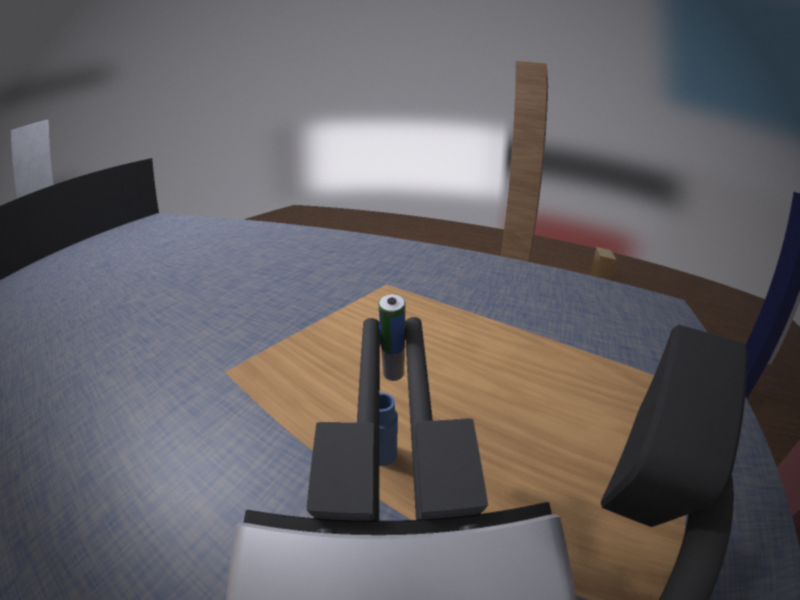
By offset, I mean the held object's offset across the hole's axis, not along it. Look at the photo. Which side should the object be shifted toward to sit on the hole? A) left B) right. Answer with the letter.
A
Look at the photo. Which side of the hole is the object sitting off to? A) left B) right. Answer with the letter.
B
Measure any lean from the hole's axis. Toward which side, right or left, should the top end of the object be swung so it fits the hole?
right
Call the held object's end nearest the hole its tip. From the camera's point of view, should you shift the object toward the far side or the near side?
The far side
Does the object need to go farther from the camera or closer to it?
Farther from the camera, by 7.4 mm.
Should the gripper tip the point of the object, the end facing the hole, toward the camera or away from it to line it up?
Toward the camera
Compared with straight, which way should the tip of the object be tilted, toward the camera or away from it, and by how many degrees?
Toward the camera, 12°
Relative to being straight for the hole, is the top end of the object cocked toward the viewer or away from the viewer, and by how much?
Toward the viewer, 12°
